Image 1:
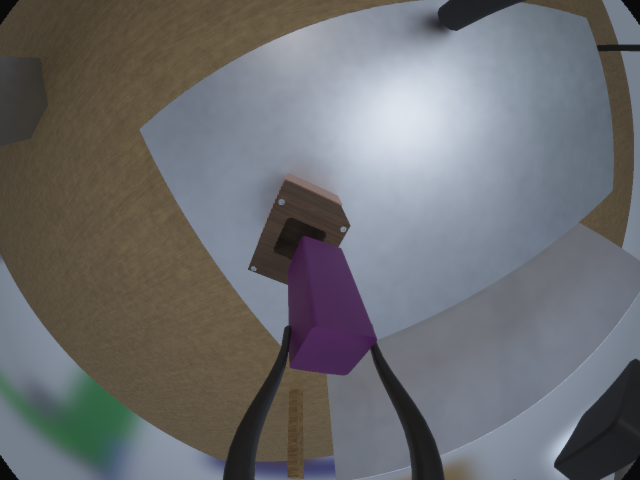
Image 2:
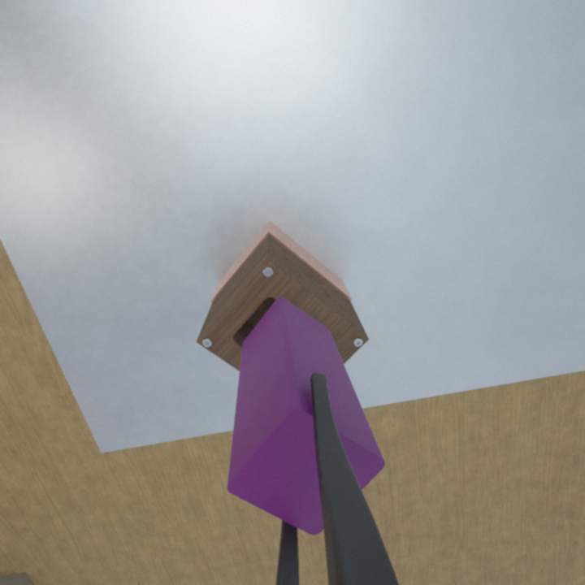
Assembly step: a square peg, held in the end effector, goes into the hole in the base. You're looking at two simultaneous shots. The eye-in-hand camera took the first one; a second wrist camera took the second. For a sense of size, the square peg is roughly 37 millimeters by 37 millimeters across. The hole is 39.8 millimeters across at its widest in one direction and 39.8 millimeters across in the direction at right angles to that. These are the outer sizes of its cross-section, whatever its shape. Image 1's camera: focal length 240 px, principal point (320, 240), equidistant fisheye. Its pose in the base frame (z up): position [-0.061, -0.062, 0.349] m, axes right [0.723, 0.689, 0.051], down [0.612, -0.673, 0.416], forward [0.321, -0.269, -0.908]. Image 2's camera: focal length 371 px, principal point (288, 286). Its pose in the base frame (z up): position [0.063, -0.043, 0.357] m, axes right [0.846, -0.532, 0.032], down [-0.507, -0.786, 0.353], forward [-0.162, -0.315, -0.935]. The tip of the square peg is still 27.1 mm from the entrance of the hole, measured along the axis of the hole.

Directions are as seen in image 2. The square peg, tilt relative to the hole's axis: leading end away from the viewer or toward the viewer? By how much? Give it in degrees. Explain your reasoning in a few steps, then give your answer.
Leading end at (286, 338)
50 mm back along its center line: (293, 387)
If it were straight, that would be at (289, 392)
The difference has a component of 4.9 px toward the viewer
At about 1.9 px/mm, that's 4.9 / 1.9 = 2.6 mm
Its tail end leans asin(2.6 / 50) = 3° that way, so its leading end points away from the viewer
So: away, 3°
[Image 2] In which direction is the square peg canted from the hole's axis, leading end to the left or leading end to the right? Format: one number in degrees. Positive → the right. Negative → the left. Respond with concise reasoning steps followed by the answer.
Leading end at (286, 338)
50 mm back along its center line: (293, 387)
If it were straight, that would be at (289, 392)
The difference has a component of 4.4 px to the right
At about 2.27 px/mm, that's 4.4 / 2.27 = 1.9 mm
Its tail end leans asin(1.9 / 50) = 2° that way, so its leading end points to the left
So: -2
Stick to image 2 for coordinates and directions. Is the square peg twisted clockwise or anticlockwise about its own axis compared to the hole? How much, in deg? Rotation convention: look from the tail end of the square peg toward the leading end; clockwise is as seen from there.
anticlockwise, 3°
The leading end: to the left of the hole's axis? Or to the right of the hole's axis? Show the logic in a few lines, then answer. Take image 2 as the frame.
Leading end at (286, 338), hole at (273, 335)
Gap along the axis ≈ 27.1 mm
Pushed straight in, it lands at (285, 317)
Its miss has a component of 11.7 px to the right
Scale that way ≈ 1.56 px/mm
Offset = 11.7 / 1.56 = 7.5 mm
So: right
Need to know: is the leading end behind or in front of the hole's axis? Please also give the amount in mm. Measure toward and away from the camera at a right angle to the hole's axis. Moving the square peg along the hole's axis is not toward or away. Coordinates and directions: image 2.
in front, 12.5 mm
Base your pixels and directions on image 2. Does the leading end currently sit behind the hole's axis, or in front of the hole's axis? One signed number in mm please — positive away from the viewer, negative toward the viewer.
-12.5
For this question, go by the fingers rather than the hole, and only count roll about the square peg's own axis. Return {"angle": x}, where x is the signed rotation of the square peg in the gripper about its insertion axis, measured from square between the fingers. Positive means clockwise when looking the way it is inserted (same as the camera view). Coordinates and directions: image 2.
{"angle": 26}
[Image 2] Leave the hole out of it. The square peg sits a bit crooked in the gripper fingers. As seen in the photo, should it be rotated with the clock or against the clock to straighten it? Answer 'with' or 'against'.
against
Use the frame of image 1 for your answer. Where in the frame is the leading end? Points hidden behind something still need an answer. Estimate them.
(314, 260)
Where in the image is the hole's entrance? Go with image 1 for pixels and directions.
(299, 242)
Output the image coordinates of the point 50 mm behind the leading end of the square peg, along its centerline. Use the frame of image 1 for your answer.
(321, 297)
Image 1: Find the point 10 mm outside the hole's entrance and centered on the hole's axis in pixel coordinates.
(299, 247)
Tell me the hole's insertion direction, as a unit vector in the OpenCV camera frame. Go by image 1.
[-0.05, -0.42, 0.91]
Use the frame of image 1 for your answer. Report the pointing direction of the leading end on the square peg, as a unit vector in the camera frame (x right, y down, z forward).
[-0.11, -0.44, 0.89]
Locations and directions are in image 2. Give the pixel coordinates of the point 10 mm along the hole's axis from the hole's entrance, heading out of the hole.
(273, 343)
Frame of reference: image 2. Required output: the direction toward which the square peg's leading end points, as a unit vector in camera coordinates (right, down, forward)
[-0.07, -0.30, 0.95]
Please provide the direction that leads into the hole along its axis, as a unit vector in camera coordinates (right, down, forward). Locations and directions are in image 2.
[-0.03, -0.35, 0.94]
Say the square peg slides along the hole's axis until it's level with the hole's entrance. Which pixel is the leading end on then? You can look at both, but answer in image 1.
(314, 246)
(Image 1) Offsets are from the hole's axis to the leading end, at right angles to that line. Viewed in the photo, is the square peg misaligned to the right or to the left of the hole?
Right
